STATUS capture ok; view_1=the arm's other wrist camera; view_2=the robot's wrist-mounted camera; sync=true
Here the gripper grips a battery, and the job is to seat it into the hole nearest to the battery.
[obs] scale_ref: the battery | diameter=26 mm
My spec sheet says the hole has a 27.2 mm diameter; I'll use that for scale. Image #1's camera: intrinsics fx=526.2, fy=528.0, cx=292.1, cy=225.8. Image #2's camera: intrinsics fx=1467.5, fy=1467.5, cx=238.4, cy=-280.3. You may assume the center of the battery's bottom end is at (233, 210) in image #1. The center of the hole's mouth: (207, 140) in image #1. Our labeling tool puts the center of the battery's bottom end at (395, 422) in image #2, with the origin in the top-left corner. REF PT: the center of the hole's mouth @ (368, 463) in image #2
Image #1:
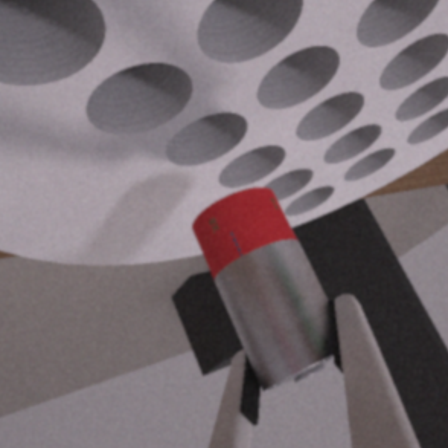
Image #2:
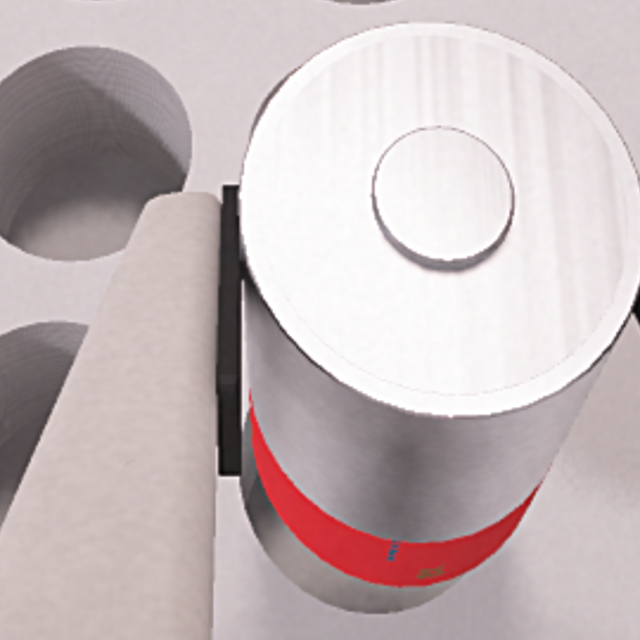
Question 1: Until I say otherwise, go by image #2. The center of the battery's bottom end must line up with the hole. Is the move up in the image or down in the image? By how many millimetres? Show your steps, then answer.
Tip at (395, 422), hole at (368, 463)
Gap along the axis ≈ 25.5 mm
Pushed straight in, it lands at (380, 492)
Its miss has a component of 29.3 px down in the image
Scale that way ≈ 10.61 px/mm
Offset = 29.3 / 10.61 = 2.8 mm
Answer: 2.8 mm up
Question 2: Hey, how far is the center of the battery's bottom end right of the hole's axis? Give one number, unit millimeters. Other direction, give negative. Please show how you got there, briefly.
Tip at (395, 422), hole at (368, 463)
Gap along the axis ≈ 25.5 mm
Pushed straight in, it lands at (380, 492)
Its miss has a component of 10.2 px right
Scale that way ≈ 9.67 px/mm
Offset = 10.2 / 9.67 = 1.1 mm
Answer: 1.1
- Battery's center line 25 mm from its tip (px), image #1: (269, 287)
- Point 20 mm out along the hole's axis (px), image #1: (233, 194)
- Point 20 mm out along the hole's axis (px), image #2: (378, 407)
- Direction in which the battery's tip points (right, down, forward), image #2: [0.02, 0.65, 0.76]
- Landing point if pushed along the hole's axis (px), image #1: (200, 140)
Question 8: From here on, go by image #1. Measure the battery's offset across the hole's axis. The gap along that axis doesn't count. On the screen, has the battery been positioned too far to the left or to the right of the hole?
It has been positioned too far to the left.
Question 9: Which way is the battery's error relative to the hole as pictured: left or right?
Left
